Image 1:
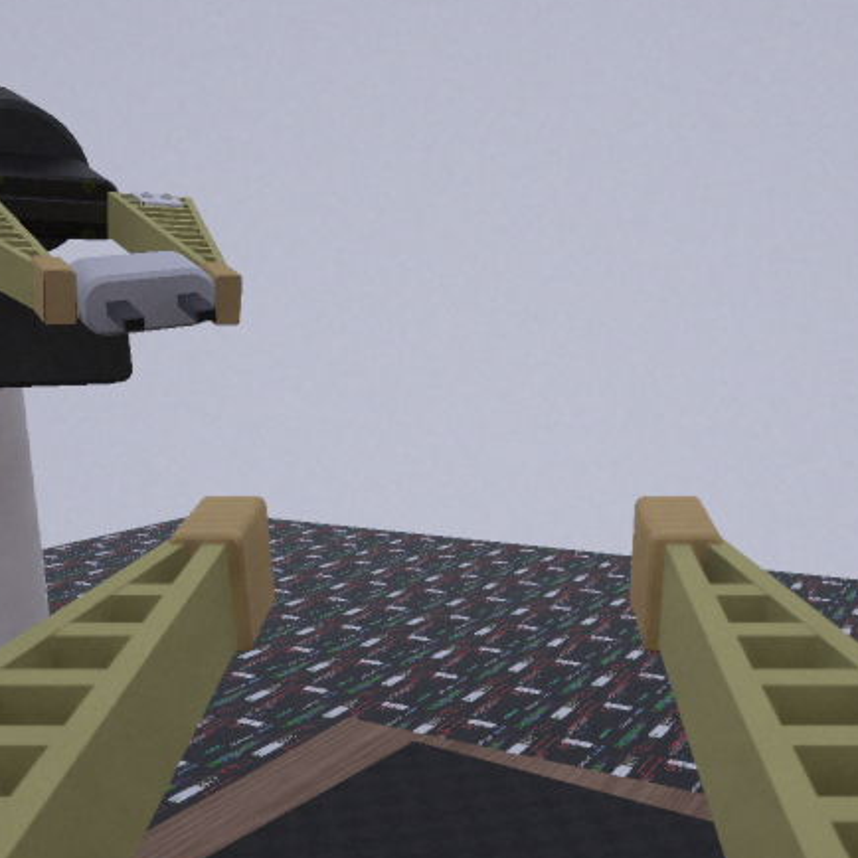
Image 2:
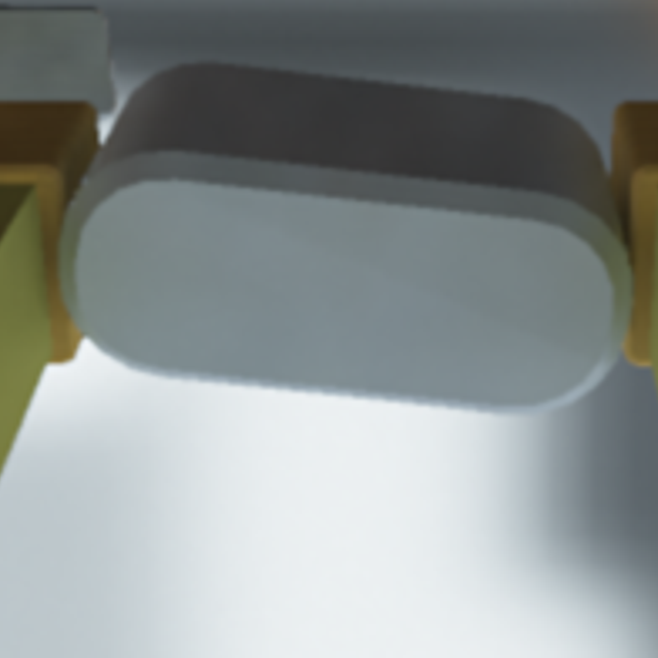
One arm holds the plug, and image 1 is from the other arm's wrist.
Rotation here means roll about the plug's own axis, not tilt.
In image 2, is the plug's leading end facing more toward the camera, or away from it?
away
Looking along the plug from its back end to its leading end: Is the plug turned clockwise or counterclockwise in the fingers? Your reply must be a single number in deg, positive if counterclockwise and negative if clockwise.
-7
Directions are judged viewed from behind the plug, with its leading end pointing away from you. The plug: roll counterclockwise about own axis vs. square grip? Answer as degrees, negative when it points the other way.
-7
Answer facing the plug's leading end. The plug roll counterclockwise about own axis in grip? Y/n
yes
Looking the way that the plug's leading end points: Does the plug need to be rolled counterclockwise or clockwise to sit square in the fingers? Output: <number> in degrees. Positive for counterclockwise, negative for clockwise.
7
